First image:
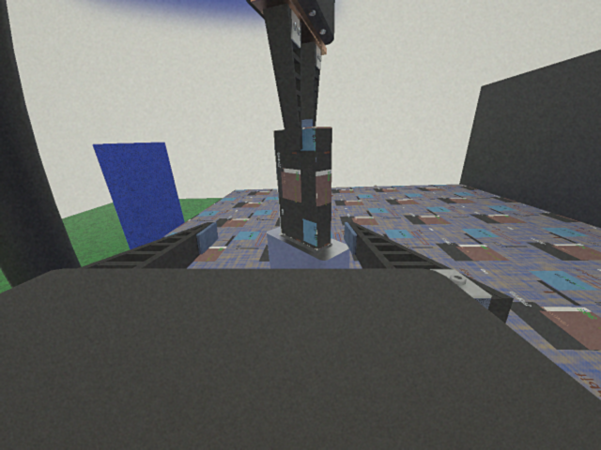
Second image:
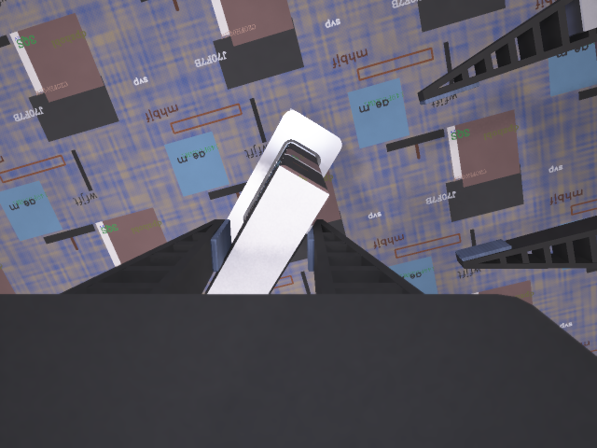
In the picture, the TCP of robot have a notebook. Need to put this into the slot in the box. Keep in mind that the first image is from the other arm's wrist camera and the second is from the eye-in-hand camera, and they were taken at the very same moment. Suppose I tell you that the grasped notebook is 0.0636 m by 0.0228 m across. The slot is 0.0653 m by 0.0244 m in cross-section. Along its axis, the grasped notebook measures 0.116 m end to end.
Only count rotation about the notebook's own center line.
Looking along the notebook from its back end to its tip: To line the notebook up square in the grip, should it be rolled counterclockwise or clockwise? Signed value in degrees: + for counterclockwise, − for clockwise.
30
